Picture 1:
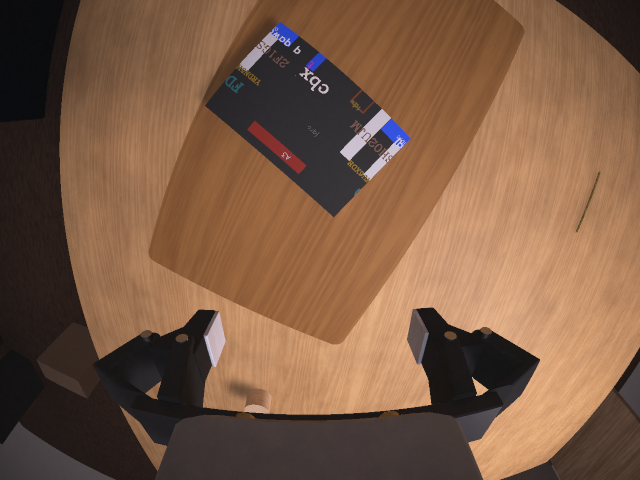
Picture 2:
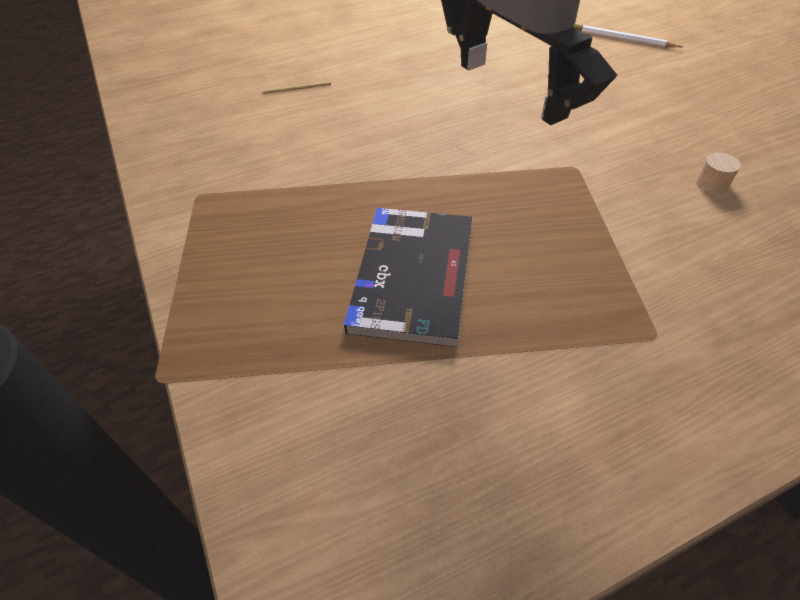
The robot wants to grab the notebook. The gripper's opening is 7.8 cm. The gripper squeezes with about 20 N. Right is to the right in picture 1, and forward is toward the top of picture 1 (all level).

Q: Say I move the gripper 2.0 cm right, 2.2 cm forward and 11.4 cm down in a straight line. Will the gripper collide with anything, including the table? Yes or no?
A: No
